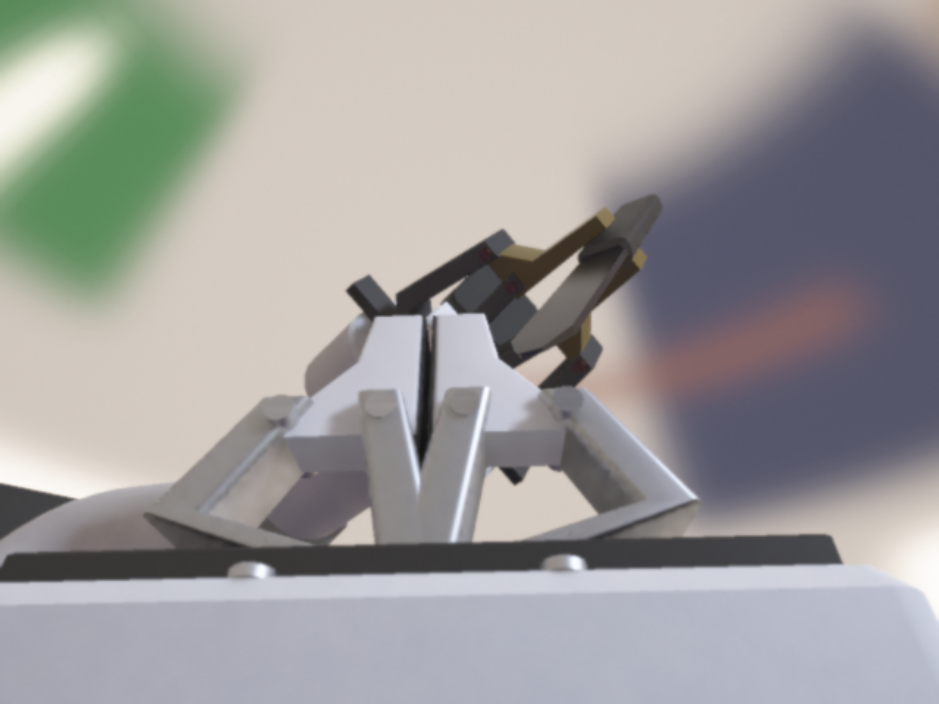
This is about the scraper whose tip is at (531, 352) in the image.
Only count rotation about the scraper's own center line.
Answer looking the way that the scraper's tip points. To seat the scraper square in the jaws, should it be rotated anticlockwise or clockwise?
clockwise
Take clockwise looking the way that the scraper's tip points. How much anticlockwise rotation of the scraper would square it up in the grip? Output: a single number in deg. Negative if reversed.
-19.4
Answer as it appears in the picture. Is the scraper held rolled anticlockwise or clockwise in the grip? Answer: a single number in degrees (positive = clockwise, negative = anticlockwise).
19.4
